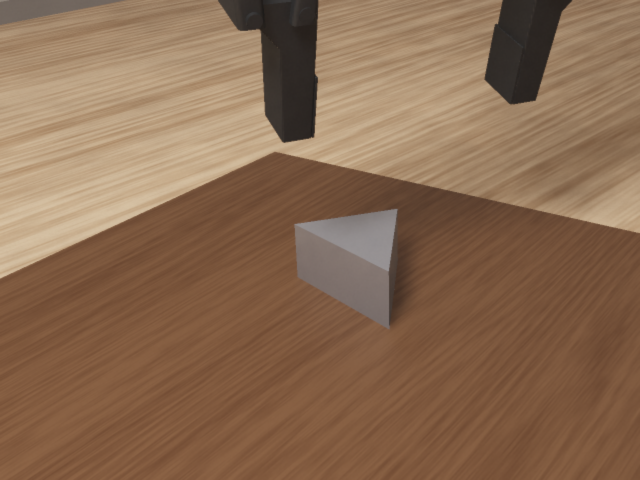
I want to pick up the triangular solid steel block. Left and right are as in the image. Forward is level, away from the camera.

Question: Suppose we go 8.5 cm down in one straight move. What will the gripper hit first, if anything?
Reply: The table
